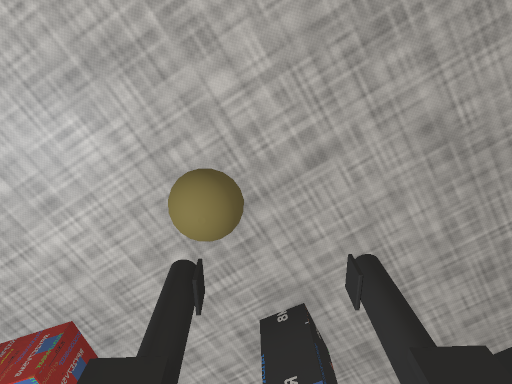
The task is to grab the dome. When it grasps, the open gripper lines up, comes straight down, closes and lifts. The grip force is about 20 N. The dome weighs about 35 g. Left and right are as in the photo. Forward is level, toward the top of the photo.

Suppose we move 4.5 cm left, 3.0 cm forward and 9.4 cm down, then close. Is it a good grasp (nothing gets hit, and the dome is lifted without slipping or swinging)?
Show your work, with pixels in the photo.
Open fingertips: (154, 160) and (249, 157)
Their height above the table: 2.1 cm
Way in: clear.
Between the pads: nothing. They close 1.3 cm to the side of it.
Answer: No.

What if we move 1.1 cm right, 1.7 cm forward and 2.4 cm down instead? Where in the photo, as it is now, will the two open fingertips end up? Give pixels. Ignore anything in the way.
(229, 218) and (357, 215)

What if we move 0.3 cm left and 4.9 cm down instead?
(209, 226) and (319, 223)
